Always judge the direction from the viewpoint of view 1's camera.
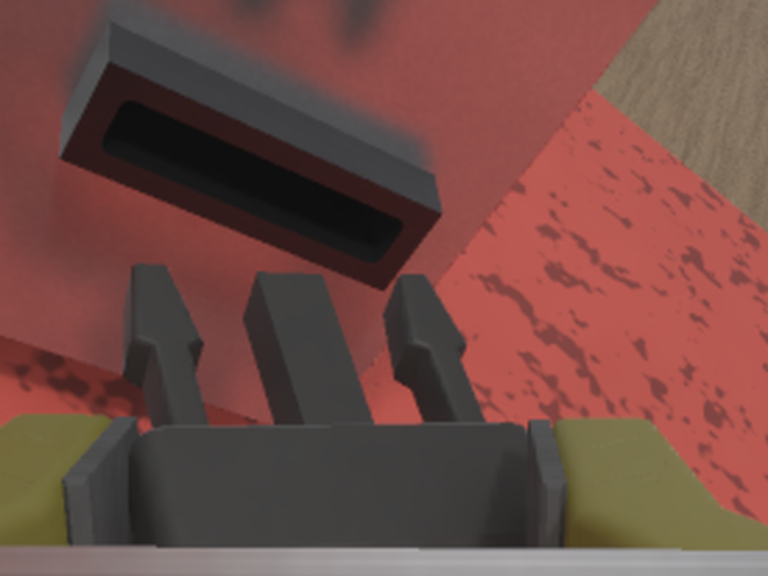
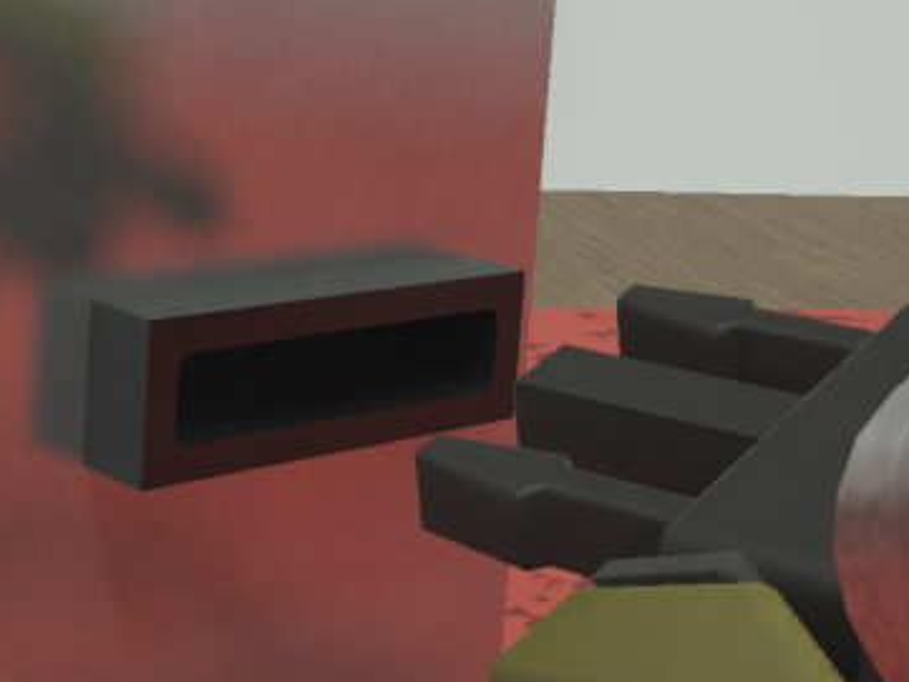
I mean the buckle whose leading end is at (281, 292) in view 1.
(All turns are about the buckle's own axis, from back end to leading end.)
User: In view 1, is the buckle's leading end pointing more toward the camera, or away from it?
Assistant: Away

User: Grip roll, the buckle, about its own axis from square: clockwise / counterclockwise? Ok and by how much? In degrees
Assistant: 19.6° clockwise

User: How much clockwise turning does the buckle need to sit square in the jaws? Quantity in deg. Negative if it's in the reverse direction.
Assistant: -19.6
